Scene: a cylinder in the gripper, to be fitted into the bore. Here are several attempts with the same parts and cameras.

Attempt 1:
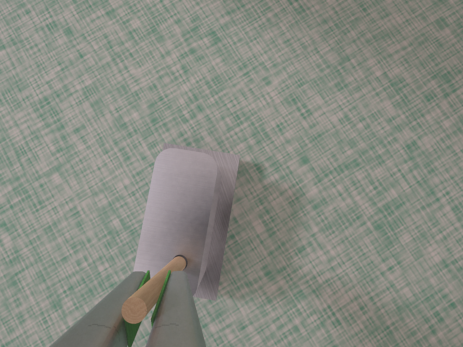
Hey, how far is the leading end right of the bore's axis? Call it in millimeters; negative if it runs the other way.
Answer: 0.0
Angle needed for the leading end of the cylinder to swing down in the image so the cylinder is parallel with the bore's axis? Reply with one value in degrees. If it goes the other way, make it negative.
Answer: 1
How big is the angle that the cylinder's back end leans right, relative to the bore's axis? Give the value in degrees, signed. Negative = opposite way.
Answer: 0
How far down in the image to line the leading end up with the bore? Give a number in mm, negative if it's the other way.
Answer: 0.0
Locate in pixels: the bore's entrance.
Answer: (179, 262)
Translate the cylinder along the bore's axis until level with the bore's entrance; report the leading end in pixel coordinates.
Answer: (179, 262)

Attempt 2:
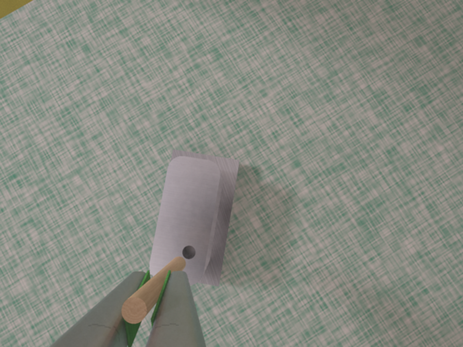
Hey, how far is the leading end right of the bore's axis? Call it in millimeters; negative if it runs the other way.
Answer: 0.0
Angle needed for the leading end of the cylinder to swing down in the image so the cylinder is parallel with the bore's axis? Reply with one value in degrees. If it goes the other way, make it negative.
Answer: 0
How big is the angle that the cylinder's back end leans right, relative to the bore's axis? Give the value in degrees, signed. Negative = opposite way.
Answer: 0
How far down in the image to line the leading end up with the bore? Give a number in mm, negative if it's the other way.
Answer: -0.4
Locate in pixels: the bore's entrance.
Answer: (188, 252)
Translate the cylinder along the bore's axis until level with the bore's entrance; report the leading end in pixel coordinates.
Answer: (188, 253)

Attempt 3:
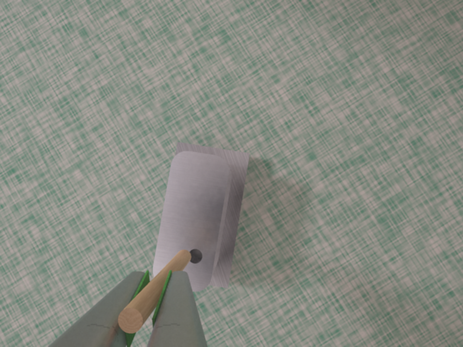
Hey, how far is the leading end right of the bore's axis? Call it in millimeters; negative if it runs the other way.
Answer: -2.3
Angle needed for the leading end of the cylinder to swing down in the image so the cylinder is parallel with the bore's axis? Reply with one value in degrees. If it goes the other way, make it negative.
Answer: 3
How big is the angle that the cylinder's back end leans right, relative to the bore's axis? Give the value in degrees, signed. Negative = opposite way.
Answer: -2
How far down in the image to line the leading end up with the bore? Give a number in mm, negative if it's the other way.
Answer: 3.3
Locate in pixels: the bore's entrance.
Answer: (195, 256)
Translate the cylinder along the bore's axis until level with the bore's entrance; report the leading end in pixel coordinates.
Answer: (190, 249)

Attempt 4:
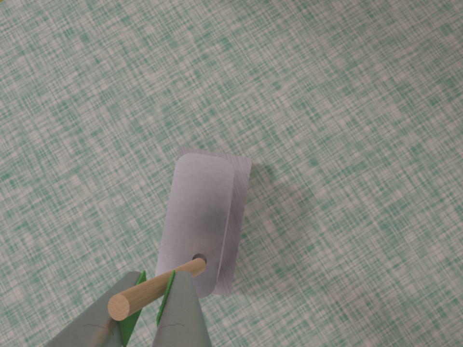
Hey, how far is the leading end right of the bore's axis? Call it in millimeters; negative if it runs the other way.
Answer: 1.3
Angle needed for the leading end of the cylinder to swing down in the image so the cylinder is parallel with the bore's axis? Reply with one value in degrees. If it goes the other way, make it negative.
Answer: -1
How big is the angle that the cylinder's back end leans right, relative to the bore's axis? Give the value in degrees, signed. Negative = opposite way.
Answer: -14
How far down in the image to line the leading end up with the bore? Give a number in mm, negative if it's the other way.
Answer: 0.4
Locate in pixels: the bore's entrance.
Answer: (199, 261)
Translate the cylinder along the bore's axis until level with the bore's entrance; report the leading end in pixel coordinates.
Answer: (202, 260)

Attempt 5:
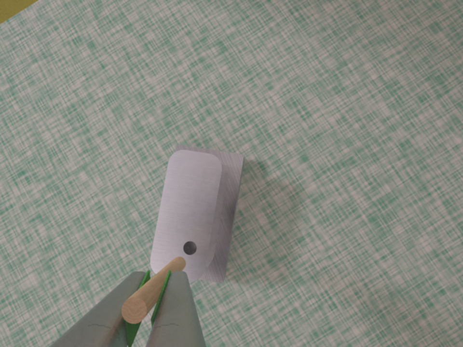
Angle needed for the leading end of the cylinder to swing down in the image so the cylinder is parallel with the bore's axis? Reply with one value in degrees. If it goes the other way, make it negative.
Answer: 0
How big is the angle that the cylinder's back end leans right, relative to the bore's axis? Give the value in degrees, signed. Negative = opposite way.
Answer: 3
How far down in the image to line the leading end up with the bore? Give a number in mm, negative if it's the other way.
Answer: -3.2
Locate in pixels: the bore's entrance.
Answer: (189, 248)
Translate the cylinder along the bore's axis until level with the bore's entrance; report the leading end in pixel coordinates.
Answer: (189, 254)

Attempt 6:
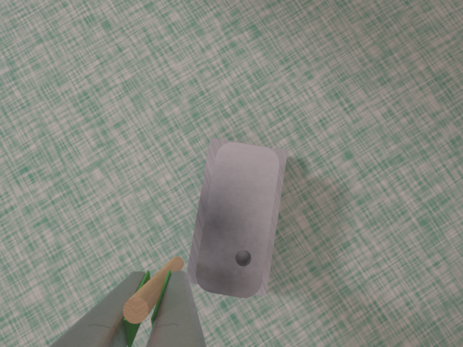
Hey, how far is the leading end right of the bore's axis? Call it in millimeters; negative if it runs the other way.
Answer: -29.5
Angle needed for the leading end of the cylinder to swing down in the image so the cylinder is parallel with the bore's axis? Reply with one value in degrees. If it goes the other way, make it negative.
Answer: 0
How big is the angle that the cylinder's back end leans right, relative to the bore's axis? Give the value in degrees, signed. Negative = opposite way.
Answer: 1
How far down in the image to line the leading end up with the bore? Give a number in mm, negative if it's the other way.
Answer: -2.3
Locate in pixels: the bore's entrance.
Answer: (243, 258)
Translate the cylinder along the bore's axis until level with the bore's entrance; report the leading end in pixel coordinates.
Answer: (177, 263)

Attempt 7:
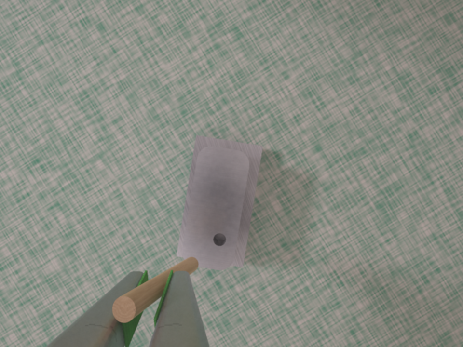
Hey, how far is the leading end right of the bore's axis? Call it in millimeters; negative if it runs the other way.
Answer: -10.4
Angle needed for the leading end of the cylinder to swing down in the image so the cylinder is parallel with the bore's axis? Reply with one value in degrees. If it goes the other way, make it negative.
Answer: -6
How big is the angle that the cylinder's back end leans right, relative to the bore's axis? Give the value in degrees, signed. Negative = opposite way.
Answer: -9
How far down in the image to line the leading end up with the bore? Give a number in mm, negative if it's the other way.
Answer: -2.8
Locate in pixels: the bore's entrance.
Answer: (219, 239)
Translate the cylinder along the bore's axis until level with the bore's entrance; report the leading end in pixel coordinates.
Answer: (201, 244)

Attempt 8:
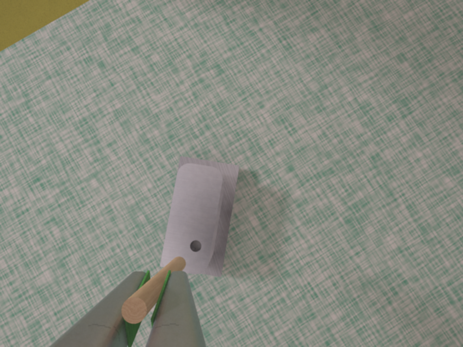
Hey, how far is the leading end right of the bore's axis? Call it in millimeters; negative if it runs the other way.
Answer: 0.0
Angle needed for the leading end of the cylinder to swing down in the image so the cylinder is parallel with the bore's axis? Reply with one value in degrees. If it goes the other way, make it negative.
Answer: 0
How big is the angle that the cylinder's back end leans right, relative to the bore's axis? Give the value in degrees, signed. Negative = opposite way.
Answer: 0
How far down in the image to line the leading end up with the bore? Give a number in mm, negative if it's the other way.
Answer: 0.0
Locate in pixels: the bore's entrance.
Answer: (195, 246)
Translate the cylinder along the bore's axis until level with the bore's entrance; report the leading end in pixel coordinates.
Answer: (195, 246)
